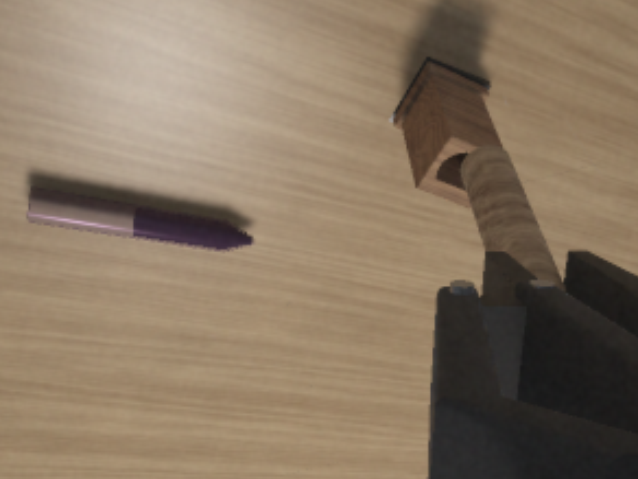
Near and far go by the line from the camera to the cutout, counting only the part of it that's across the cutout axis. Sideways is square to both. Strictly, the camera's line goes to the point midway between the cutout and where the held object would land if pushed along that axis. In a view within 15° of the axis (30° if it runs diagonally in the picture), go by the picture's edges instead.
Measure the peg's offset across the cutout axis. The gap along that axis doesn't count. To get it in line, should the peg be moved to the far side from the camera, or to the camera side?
To the far side from the camera, 15.4 mm.

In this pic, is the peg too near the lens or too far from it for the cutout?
Too near

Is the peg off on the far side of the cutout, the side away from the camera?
No

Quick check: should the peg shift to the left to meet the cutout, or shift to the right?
It should shift to the left.

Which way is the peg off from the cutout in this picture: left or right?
right

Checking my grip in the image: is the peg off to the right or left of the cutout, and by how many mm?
Right, 7.9 mm

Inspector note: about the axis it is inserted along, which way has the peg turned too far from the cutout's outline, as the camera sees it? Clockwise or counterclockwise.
counterclockwise

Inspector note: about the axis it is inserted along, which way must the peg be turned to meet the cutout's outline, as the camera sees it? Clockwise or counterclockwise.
clockwise

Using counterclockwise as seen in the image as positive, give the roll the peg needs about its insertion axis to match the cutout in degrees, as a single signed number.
-24
